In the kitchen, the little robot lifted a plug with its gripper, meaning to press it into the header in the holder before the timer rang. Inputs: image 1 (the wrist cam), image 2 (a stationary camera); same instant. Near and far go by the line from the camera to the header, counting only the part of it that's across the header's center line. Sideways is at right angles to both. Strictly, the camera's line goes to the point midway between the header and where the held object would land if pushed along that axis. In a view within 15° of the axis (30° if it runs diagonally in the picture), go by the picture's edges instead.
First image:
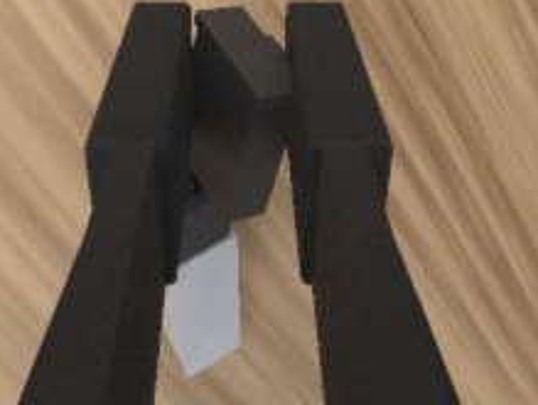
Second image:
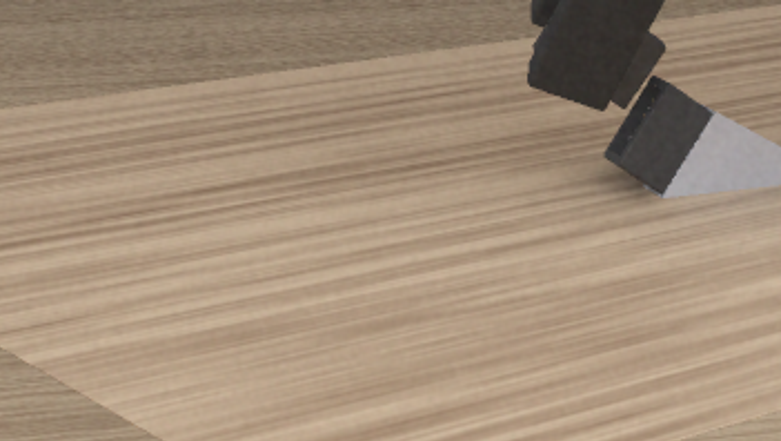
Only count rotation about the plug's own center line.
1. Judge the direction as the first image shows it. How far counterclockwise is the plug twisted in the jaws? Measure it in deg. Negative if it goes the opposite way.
26.2
